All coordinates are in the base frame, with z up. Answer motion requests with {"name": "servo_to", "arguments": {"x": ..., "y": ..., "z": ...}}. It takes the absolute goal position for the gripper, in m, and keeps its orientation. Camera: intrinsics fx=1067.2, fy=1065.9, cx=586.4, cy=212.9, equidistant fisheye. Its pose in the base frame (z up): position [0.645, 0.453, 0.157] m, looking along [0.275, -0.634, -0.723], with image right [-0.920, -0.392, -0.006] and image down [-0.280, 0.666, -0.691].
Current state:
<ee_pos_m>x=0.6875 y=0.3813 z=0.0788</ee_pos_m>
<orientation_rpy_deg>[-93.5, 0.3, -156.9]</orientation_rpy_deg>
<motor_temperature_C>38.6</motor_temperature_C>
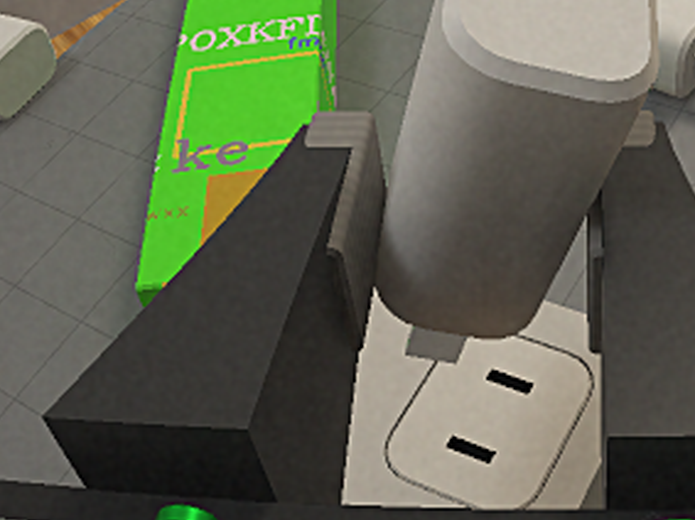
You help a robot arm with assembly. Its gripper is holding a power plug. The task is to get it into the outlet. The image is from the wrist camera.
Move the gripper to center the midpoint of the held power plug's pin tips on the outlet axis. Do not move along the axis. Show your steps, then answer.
Now at x=0.6875 y=0.3813 z=0.0788
Move by x=-0.0037 y=-0.0033 z=0.0000
x: 0.6875 - 0.0037 = 0.6838
y: 0.3813 - 0.0033 = 0.3780
z: 0.0788 + 0.0000 = 0.0788
Answer: {"name": "servo_to", "arguments": {"x": 0.6838, "y": 0.3780, "z": 0.0788}}
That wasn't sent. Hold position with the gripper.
{"name": "servo_to", "arguments": {"x": 0.6875, "y": 0.3813, "z": 0.0788}}
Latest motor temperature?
38.6 C
